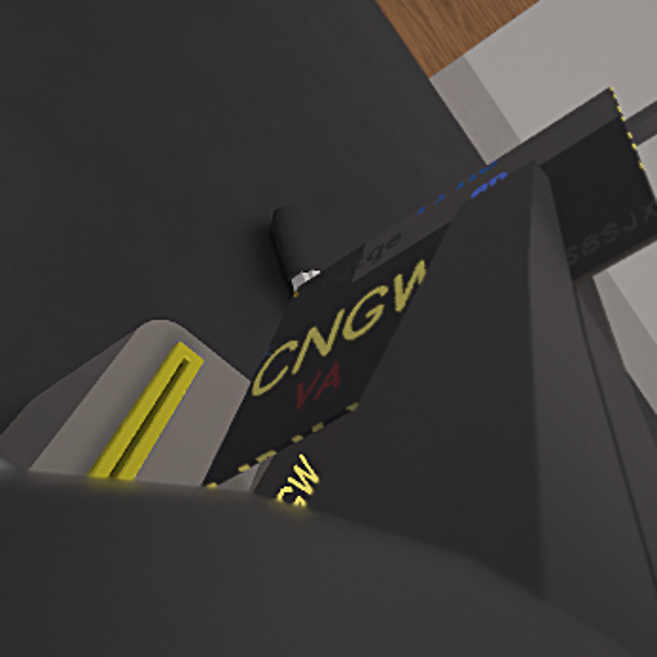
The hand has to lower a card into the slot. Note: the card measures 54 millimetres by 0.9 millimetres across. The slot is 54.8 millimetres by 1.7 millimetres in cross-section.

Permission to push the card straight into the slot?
Yes. It's lined up and straight, so slide it straight in.
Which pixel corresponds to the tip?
[257, 371]
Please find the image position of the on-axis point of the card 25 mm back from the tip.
[353, 313]
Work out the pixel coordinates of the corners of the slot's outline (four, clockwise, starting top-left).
[183, 358], [189, 362], [54, 578], [46, 573]
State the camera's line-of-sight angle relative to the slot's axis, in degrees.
39
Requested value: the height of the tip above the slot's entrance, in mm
38.0
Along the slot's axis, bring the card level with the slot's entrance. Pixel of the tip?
[130, 449]
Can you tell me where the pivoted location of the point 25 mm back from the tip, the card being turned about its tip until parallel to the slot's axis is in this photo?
[353, 313]
